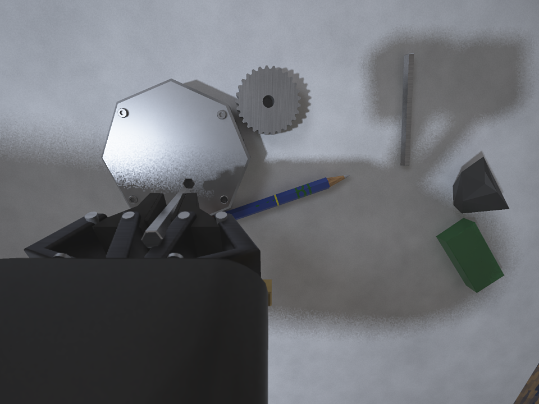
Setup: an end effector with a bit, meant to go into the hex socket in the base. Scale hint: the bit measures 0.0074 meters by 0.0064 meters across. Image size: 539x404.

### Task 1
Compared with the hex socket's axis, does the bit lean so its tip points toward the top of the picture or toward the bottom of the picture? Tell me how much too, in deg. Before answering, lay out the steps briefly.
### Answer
Tip at [185, 193]
50 mm back along its center line: [169, 215]
If it were straight, that would be at [159, 216]
The difference has a component of 0.4 px toward the top of the picture
At about 2.12 px/mm, that's 0.4 / 2.12 = 0.2 mm
Its tail end leans asin(0.2 / 50) = 0° that way
Final answer: 0°

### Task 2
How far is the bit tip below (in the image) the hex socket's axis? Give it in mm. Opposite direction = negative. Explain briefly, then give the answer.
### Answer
Tip at [185, 193], hex socket at [188, 183]
Gap along the axis ≈ 18.3 mm
Pushed straight in, it lands at [191, 187]
Its miss has a component of 3.6 px toward the bottom of the picture
Scale that way ≈ 1.42 px/mm
Offset = 3.6 / 1.42 = 2.5 mm
Final answer: 2.5

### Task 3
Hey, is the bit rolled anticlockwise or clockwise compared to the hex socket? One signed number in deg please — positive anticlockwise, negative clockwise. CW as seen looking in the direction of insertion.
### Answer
1

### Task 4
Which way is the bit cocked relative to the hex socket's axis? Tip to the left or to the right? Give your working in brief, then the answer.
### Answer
Tip at [185, 193]
50 mm back along its center line: [169, 215]
If it were straight, that would be at [159, 216]
The difference has a component of 9.6 px to the right
At about 2.26 px/mm, that's 9.6 / 2.26 = 4.2 mm
Its tail end leans asin(4.2 / 50) = 5° that way, so its tip points to the left
Final answer: left

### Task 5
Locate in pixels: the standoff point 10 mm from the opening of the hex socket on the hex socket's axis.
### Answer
[185, 186]

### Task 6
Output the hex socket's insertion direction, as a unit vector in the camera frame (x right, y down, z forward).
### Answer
[-0.07, -0.25, 0.96]

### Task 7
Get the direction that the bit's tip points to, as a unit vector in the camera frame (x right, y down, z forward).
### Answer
[-0.15, -0.25, 0.96]

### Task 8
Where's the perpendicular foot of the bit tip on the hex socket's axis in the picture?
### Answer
[182, 189]
